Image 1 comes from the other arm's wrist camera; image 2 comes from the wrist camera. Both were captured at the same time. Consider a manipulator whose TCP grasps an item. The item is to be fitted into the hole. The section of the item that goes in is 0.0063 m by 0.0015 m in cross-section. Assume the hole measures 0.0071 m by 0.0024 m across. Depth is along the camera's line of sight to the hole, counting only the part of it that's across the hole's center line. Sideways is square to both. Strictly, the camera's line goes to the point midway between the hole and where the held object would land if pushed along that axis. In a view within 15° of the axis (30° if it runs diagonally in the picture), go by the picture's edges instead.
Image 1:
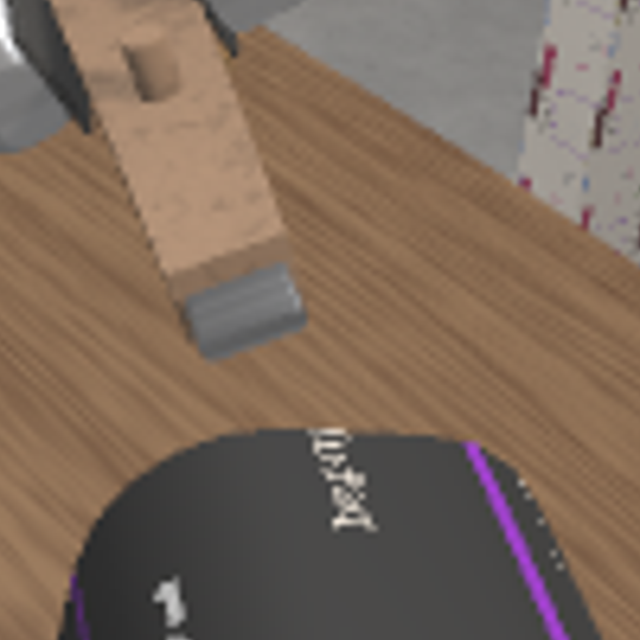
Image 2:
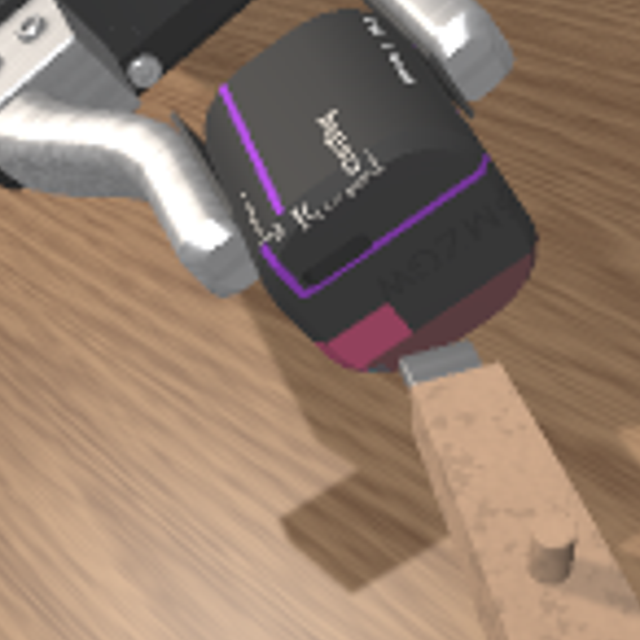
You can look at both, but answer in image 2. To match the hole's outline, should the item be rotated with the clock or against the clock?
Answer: against
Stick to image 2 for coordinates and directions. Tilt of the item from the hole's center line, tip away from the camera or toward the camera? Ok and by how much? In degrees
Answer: away, 0.6 degrees
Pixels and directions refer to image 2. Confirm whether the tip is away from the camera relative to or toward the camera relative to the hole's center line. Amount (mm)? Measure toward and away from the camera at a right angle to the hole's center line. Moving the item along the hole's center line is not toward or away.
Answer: toward, 2 mm
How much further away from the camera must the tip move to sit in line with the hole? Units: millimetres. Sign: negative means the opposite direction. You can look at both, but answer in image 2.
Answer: 2
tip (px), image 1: (254, 336)
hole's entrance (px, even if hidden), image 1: (399, 547)
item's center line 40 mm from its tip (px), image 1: (134, 28)
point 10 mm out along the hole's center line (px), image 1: (351, 427)
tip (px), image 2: (434, 354)
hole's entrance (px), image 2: (337, 260)
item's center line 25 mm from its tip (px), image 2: (548, 599)
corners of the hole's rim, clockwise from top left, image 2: (299, 275), (363, 231), (375, 245), (312, 289)
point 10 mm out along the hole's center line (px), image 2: (372, 334)
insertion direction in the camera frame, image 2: [-0.10, -0.64, 0.76]
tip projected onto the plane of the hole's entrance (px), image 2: (370, 227)
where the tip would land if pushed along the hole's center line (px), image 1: (325, 528)
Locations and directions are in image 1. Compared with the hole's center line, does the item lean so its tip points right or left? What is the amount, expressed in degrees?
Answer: left, 0.5 degrees
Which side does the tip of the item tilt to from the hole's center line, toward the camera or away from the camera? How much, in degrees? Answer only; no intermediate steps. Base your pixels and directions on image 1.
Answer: away, 0.4 degrees
